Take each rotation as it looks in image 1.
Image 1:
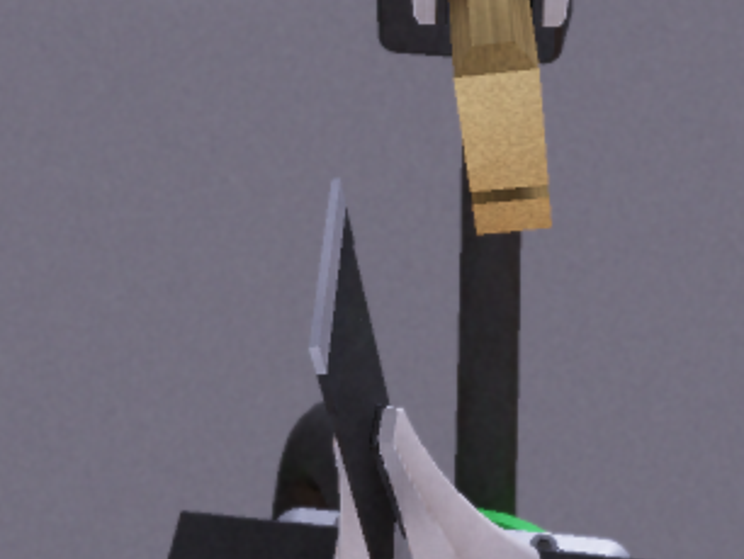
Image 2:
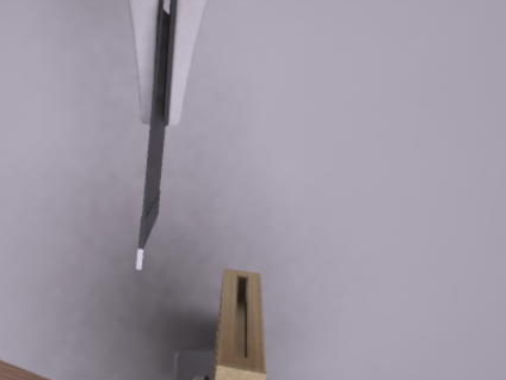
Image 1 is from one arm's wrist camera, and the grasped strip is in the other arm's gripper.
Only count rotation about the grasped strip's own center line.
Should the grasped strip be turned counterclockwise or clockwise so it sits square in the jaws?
clockwise
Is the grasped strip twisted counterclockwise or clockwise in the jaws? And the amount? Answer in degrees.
counterclockwise, 8 degrees
